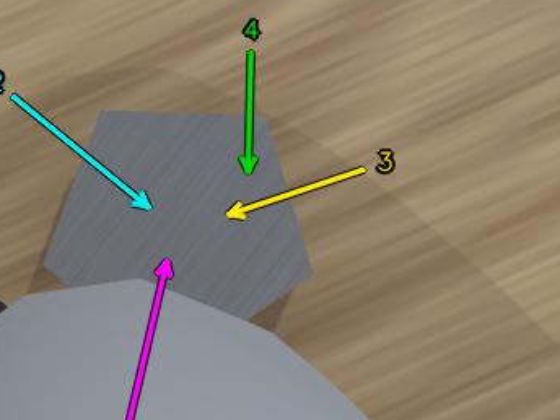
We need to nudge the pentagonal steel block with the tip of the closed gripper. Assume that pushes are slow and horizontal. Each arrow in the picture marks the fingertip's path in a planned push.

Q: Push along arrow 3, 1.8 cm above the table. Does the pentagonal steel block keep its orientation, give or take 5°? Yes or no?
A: Yes
